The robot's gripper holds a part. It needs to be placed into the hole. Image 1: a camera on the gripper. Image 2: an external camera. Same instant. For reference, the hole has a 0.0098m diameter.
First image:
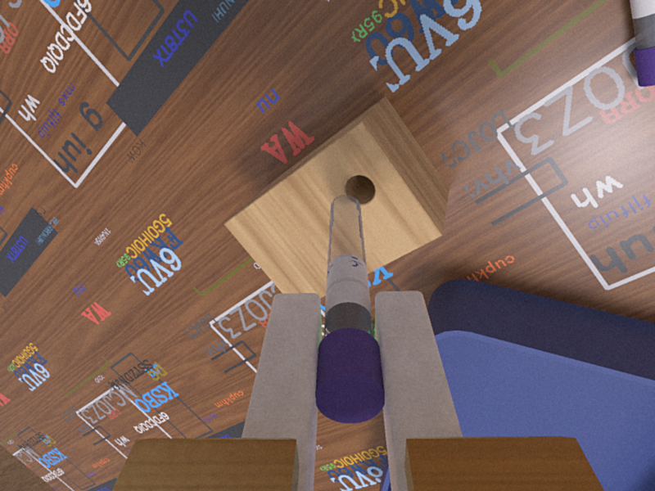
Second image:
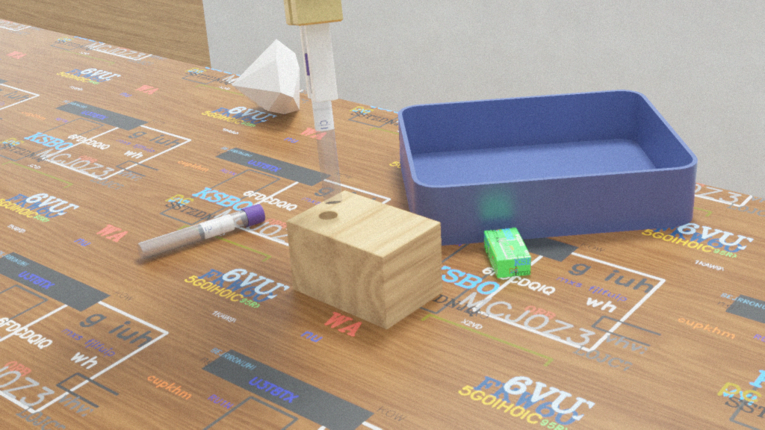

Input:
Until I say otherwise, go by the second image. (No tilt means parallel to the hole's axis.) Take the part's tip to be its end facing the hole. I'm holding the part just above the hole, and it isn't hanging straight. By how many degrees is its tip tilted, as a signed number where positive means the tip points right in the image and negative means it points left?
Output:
2°
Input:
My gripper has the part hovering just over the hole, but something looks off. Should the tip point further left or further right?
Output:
Further left.
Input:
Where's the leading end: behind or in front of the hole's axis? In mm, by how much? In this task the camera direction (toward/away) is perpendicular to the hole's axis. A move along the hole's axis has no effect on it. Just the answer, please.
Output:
2 mm in front
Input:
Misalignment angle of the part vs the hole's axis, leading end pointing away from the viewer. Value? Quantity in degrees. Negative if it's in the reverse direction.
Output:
-15
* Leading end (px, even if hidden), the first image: (345, 207)
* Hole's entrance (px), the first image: (359, 190)
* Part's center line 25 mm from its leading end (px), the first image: (346, 246)
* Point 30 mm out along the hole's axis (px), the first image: (333, 232)
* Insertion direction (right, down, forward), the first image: [0.29, -0.47, 0.84]
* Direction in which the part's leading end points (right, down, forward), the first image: [0.03, -0.48, 0.88]
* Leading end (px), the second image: (333, 202)
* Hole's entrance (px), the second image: (328, 214)
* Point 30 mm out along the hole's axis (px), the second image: (323, 160)
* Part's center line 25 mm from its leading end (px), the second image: (327, 153)
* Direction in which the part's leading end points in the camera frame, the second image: [0.11, 0.97, 0.20]
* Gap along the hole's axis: 8 mm
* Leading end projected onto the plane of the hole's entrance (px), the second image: (334, 216)
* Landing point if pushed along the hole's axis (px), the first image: (351, 197)
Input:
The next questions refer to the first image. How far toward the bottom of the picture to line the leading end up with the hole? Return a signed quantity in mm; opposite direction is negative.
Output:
-3
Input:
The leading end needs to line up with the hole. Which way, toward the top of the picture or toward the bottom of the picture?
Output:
Up
